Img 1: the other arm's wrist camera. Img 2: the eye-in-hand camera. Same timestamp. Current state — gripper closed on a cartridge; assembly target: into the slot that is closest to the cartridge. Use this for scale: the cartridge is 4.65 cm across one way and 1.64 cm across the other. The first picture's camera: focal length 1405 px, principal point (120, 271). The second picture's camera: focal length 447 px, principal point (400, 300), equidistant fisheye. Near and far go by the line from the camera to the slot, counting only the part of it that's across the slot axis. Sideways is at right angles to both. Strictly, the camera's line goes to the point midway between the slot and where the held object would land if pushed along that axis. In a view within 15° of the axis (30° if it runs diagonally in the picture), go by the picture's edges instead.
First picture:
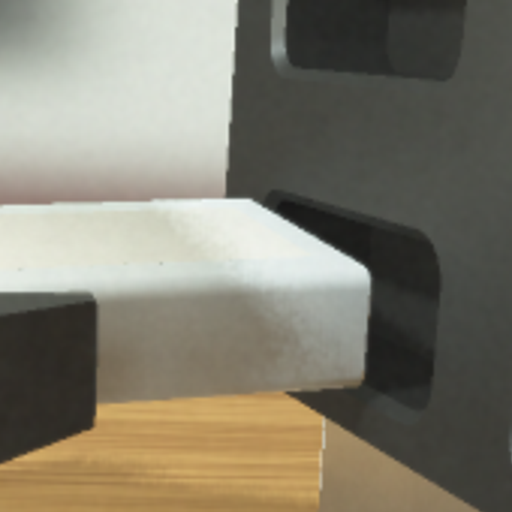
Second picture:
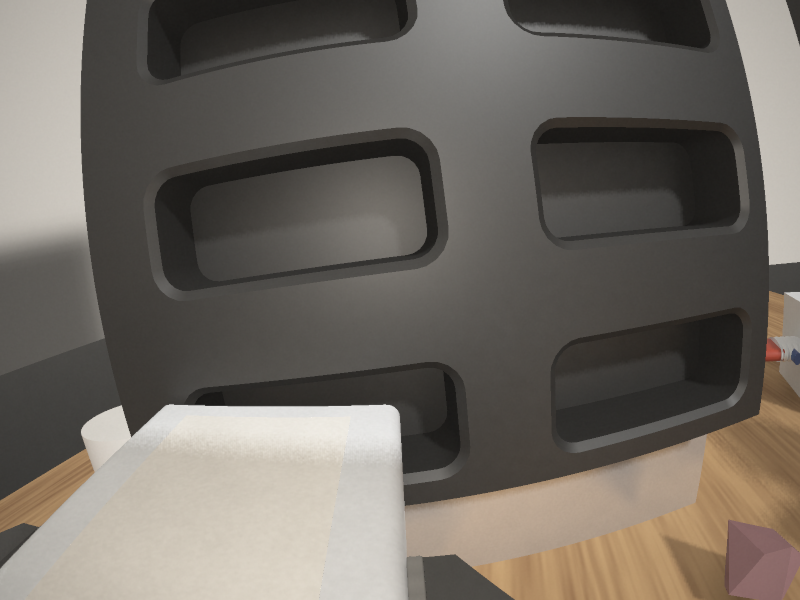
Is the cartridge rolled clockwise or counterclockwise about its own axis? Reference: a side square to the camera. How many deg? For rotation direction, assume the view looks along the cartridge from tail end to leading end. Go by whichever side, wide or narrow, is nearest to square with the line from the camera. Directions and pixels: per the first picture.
Clockwise, 17 degrees

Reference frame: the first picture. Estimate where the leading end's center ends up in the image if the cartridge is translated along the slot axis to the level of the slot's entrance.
(306, 283)

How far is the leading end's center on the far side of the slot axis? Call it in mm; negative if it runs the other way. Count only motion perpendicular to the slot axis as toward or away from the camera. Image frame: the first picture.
8.6

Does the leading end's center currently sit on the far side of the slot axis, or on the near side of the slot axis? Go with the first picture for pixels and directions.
Far side

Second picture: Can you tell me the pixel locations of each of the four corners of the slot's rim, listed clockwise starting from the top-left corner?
(184, 397), (454, 366), (463, 469), (212, 492)

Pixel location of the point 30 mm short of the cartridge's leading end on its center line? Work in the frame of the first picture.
(99, 293)

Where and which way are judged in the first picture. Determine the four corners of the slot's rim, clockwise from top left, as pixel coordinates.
(264, 195), (437, 248), (421, 421), (255, 331)

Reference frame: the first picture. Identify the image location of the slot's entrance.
(333, 295)

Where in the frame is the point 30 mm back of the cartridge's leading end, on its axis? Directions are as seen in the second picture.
(229, 550)

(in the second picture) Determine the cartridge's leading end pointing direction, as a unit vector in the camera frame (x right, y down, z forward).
[-0.02, -0.19, 0.98]

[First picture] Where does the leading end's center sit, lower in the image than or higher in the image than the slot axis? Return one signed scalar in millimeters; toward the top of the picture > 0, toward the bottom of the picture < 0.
1.7

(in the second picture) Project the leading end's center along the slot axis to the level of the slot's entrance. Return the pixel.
(278, 442)

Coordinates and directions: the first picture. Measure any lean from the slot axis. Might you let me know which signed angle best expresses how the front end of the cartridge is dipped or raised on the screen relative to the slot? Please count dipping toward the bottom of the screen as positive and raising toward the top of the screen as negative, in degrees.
-2°

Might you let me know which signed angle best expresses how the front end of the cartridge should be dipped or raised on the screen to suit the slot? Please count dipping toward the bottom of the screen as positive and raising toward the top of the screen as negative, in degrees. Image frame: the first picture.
+2°

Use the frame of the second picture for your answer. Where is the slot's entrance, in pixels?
(322, 438)

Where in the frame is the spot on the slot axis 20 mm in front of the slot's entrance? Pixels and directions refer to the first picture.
(199, 297)

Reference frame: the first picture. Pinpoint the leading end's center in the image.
(299, 284)

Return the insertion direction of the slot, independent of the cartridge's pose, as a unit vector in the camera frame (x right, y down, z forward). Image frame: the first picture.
[0.95, 0.00, 0.31]

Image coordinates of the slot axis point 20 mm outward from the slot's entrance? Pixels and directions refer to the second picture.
(308, 496)

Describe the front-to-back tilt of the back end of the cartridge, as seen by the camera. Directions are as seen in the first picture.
Leaning away from the camera

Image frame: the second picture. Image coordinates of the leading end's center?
(277, 444)

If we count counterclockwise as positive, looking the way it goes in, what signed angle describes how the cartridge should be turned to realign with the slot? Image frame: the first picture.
5°

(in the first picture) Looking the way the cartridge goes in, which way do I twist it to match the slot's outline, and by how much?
Counterclockwise, 5°

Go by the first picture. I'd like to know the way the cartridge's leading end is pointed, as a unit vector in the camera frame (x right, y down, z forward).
[0.96, -0.04, 0.27]

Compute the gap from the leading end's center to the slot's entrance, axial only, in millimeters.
1.1 mm

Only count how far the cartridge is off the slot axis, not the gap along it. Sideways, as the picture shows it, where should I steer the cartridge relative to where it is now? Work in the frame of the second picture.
Further right

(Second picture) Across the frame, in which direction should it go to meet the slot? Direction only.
right

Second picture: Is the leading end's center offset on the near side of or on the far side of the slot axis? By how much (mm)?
Far side, 4.2 mm

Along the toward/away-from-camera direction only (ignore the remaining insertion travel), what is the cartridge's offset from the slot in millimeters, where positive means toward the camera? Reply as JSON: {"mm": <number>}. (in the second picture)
{"mm": -4.2}
